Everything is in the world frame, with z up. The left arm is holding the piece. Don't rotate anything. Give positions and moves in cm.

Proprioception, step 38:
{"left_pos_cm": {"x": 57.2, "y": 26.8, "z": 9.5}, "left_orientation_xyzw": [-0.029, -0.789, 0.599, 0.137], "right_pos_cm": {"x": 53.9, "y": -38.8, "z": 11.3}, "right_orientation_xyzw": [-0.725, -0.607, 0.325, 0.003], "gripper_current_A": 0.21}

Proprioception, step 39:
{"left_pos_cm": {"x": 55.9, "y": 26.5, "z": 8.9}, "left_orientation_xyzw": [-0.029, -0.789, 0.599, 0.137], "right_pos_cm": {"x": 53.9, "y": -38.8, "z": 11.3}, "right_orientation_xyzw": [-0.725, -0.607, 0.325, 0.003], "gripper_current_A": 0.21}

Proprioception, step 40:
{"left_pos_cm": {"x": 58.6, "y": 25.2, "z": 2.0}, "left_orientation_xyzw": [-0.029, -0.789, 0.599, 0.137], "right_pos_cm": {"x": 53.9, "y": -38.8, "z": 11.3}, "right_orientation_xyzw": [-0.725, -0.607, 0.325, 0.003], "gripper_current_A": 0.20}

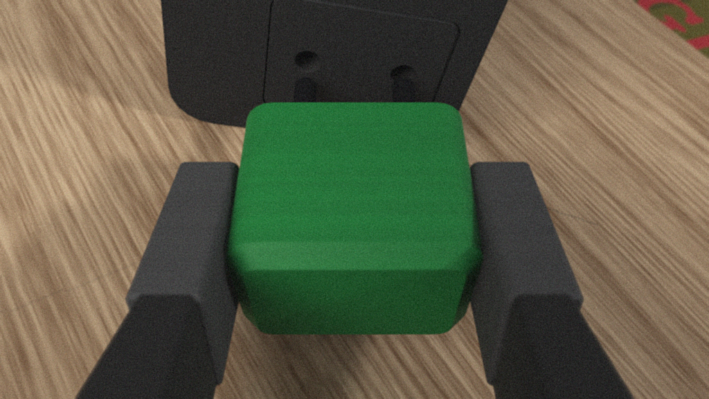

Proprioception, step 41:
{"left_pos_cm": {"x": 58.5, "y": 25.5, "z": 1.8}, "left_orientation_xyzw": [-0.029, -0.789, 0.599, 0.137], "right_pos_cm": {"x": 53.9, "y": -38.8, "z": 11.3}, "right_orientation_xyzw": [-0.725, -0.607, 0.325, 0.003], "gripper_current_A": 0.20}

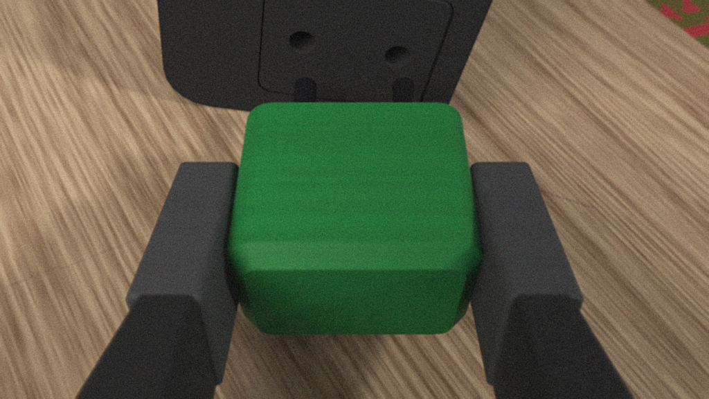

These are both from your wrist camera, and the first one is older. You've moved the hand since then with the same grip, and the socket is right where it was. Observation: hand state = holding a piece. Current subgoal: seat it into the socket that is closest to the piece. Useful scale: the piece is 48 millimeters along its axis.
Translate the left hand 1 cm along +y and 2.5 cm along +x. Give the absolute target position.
{"x": 61.0, "y": 26.5, "z": 1.8}
